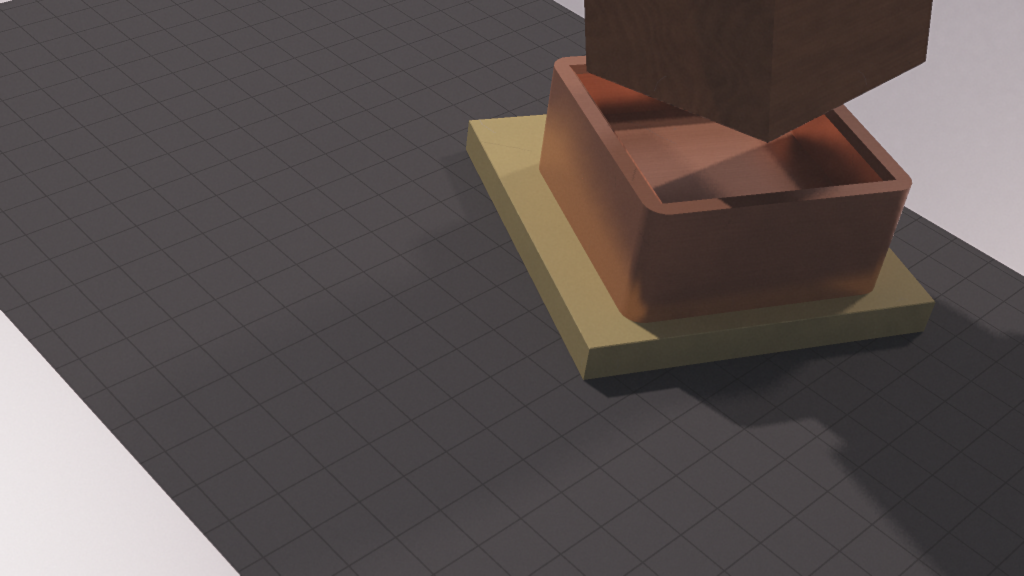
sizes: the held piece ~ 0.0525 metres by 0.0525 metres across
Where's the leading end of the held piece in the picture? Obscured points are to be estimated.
(753, 69)
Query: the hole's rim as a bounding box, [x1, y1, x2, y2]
[577, 54, 886, 198]
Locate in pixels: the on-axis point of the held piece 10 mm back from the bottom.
(755, 26)
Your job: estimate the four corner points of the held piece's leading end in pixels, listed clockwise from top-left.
(590, 73), (742, 9), (920, 64), (767, 142)
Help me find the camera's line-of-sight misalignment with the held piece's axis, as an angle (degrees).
66
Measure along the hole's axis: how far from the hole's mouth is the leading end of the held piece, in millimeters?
16.4 mm
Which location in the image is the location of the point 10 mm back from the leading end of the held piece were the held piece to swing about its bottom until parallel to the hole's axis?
(764, 28)
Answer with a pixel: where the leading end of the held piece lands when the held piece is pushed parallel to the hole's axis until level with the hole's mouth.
(737, 131)
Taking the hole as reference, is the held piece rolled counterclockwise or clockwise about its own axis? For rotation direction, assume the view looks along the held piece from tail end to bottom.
Counterclockwise
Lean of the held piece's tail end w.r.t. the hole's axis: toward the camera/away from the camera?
Away
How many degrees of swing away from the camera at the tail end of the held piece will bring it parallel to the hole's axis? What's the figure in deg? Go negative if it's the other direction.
-4
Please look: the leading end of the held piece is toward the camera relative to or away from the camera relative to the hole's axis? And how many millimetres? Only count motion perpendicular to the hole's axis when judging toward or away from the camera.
3.8 mm toward
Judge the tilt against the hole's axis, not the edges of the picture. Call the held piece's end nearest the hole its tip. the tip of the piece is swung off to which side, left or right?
right
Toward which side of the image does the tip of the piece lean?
Right
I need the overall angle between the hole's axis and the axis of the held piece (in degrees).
12
